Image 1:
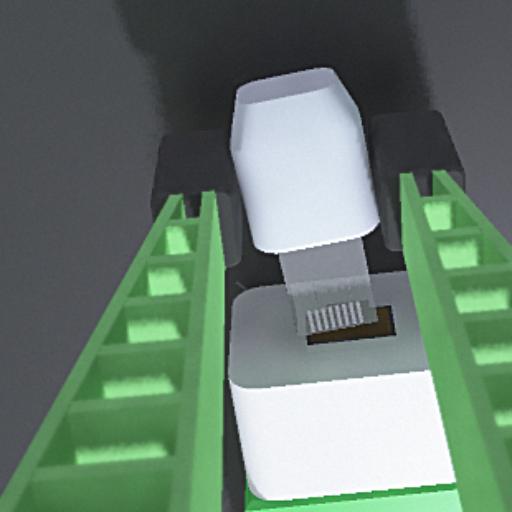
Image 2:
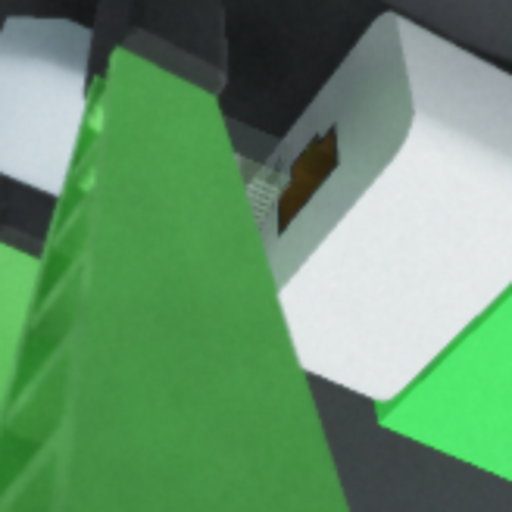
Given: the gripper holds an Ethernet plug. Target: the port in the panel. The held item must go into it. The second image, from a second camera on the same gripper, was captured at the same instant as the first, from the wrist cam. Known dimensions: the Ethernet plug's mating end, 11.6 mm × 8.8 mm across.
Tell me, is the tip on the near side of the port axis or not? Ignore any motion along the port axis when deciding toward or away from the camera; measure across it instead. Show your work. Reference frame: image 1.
Image 1: tip at (336, 318), port at (349, 325)
Image 2: tip at (270, 197), port at (306, 180)
Let g be the gap along the axis, d the offset away from image 1's camera, and s the offset to the right in image 1
s ≈ -1.8 mm
In image 1 it looks 1.2 mm out along the axis: 0.83 g + 0.56 d = 1.2
In image 2 it looks 3.6 mm across the axis (down is positive): -0.54 d - 0.84 s = 3.6
Solving: g = 4.1 mm, d = -3.9 mm
=> Yes
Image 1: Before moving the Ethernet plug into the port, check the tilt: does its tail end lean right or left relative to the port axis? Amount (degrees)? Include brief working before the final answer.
Tip at (336, 318)
30 mm back along its center line: (294, 127)
If it were straight, that would be at (313, 129)
The difference has a component of 19.0 px left
At about 7.54 px/mm, that's 19.0 / 7.54 = 2.5 mm
Its tail end leans asin(2.5 / 30) = 5° that way, so its tip points right
=> Left, 5°
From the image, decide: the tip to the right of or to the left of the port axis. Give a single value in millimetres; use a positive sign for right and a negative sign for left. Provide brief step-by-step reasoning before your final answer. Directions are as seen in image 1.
Tip at (336, 318), port at (349, 325)
Gap along the axis ≈ 4.0 mm
Pushed straight in, it lands at (339, 341)
Its miss has a component of 12.2 px left
Scale that way ≈ 6.75 px/mm
Offset = 12.2 / 6.75 = 1.8 mm
=> -1.8
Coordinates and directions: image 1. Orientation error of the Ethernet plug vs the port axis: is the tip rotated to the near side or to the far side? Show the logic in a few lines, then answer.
If it were straight, the Ethernet plug would be seen about 56° from end-on
It's seen about 60° from end-on
Its tail end leans 60 - 56 = 4° to the far side, so its tip points to the near side
=> Near side
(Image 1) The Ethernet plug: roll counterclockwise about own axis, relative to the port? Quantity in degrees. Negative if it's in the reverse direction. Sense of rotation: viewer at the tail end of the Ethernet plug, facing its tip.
1
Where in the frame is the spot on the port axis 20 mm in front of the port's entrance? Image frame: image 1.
(336, 207)
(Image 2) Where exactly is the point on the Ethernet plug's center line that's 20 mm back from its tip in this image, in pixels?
(113, 130)
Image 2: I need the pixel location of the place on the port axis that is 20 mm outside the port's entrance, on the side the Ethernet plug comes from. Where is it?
(160, 109)
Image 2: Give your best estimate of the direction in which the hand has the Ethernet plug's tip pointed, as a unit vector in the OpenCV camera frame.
[0.90, 0.40, 0.15]
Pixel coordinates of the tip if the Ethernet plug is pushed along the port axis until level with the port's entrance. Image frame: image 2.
(300, 210)
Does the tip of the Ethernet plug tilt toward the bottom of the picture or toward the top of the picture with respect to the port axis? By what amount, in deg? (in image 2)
Up, 2°
